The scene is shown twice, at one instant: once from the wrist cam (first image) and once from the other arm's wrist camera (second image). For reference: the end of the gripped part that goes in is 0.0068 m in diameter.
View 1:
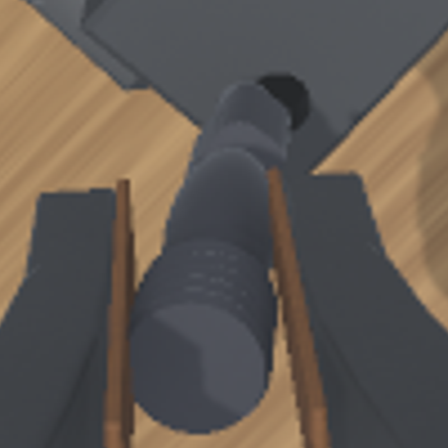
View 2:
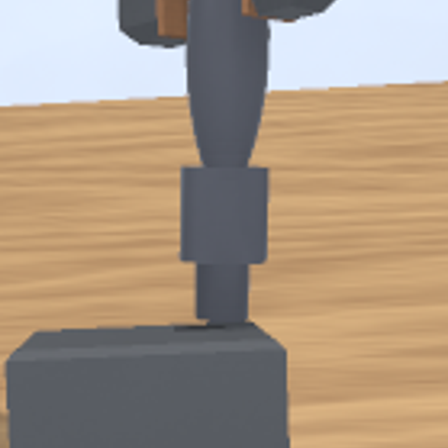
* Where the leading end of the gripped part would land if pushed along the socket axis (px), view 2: (221, 328)
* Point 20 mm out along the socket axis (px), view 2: (193, 172)
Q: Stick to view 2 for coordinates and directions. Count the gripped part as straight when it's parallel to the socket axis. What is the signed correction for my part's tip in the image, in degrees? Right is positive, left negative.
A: 4°
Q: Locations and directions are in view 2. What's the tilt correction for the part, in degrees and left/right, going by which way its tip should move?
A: 4° right
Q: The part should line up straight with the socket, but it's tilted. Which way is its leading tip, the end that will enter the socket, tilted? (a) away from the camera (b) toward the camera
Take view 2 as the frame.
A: a
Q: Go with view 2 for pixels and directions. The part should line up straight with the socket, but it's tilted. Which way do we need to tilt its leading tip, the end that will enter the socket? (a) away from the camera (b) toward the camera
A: b
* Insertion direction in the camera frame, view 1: [0.03, -0.22, 0.98]
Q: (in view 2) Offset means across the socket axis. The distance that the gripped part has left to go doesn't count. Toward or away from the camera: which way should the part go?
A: Away from the camera
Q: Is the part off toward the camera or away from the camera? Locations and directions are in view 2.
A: toward the camera
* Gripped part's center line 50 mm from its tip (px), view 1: (205, 312)
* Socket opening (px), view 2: (200, 327)
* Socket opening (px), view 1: (278, 103)
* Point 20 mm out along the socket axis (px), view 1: (288, 171)
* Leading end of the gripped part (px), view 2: (221, 318)
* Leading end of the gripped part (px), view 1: (246, 110)
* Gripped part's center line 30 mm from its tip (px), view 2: (227, 79)
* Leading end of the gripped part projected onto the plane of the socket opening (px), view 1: (246, 106)
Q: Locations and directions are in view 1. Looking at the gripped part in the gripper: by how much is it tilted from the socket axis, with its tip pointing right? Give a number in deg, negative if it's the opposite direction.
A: 5
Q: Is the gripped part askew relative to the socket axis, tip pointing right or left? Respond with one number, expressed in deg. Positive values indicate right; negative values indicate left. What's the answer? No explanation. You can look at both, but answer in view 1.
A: 5
